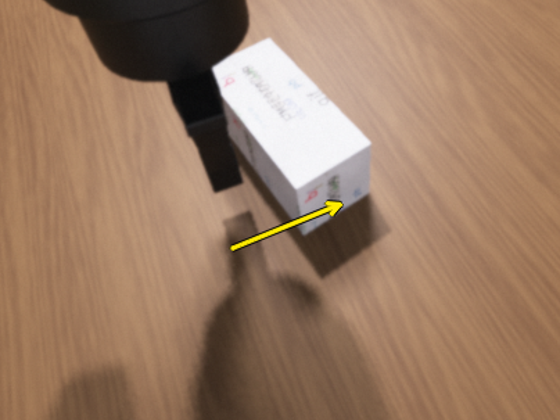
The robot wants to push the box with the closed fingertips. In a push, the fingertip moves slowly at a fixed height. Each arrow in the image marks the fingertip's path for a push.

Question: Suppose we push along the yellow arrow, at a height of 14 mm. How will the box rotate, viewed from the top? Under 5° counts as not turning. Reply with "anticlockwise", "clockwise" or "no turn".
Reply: anticlockwise
